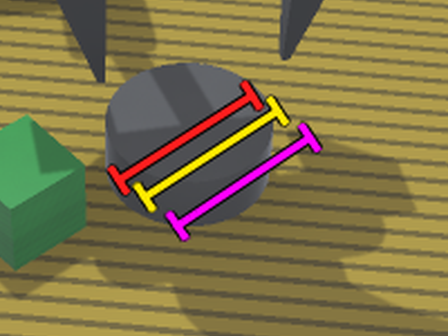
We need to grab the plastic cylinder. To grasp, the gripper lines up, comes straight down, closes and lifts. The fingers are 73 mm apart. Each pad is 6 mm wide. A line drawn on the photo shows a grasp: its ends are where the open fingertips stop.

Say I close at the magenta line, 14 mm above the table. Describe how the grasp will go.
It slips out as the fingers close.
